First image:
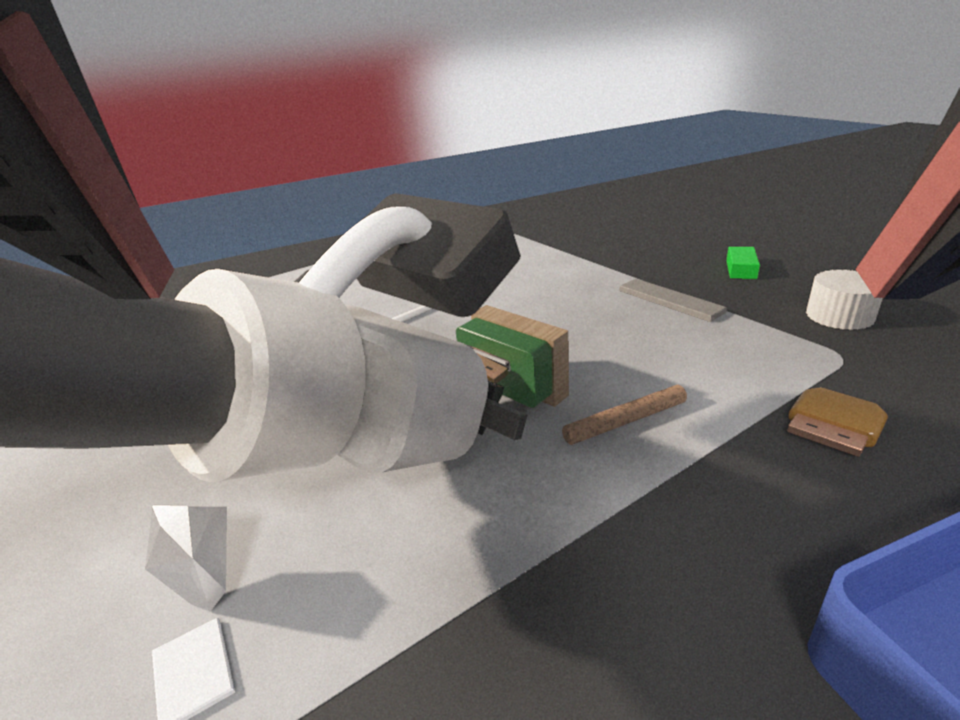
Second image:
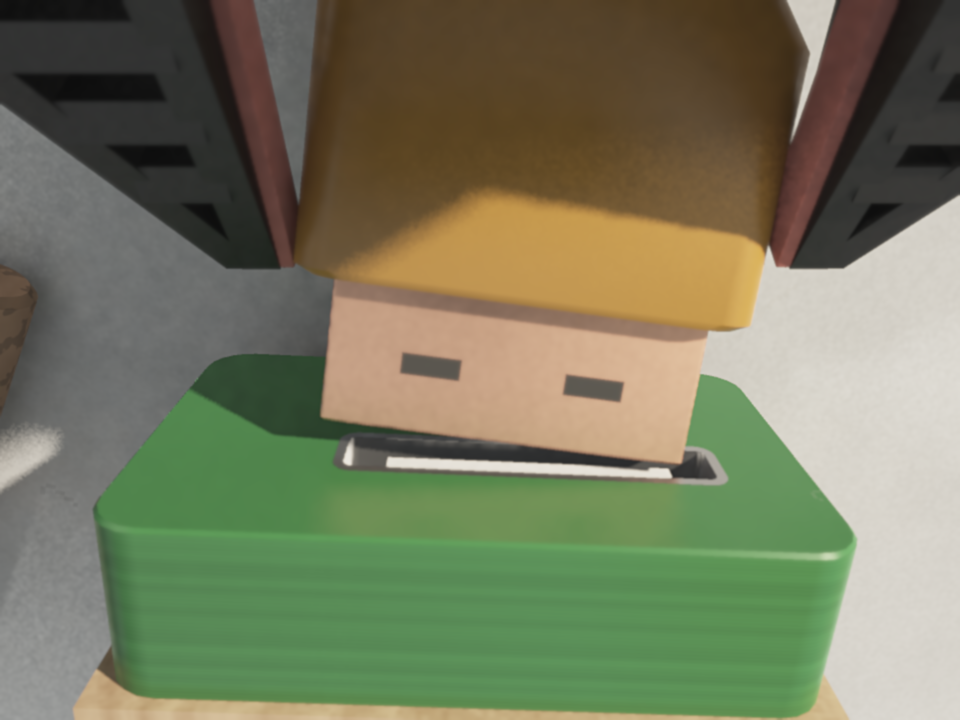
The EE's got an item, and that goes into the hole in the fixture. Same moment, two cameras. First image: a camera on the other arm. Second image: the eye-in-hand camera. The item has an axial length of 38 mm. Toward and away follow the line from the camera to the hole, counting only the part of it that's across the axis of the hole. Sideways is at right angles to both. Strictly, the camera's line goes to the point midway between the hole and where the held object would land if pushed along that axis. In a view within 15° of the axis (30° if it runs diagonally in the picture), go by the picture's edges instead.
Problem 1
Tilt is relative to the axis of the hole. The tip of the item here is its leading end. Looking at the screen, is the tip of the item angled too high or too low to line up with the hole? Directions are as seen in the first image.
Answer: Too high
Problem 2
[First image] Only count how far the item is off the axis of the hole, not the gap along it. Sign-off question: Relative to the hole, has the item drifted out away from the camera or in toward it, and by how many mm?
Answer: In toward the camera, 1.4 mm
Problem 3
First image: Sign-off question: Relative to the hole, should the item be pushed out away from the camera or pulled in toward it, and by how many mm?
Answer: Out away from the camera, 1.4 mm
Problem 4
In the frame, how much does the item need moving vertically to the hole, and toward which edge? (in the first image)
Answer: 2.1 mm, toward the top edge
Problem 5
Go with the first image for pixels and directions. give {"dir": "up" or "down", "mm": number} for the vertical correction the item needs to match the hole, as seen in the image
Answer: {"dir": "up", "mm": 2.1}
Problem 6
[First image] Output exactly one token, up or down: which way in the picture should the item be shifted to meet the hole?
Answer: up
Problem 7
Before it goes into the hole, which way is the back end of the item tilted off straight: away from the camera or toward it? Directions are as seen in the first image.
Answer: The back end is tilted 9° away from the camera.
